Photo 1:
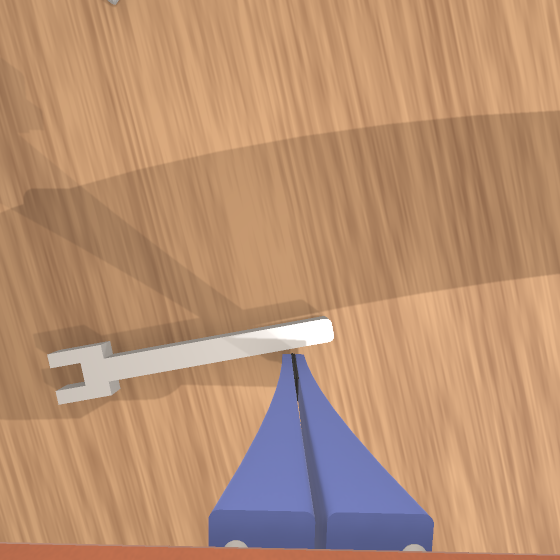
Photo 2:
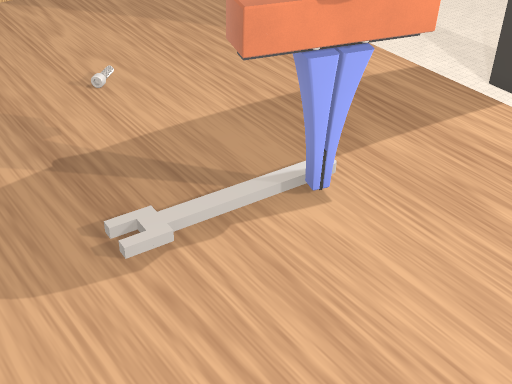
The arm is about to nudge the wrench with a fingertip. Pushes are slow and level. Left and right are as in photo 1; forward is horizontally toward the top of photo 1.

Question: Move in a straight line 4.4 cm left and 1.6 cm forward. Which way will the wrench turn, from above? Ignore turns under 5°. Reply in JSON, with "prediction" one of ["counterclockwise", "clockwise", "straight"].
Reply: {"prediction": "counterclockwise"}

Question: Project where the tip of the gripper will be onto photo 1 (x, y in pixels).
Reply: [224, 338]

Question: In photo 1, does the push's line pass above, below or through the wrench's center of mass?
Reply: Above it
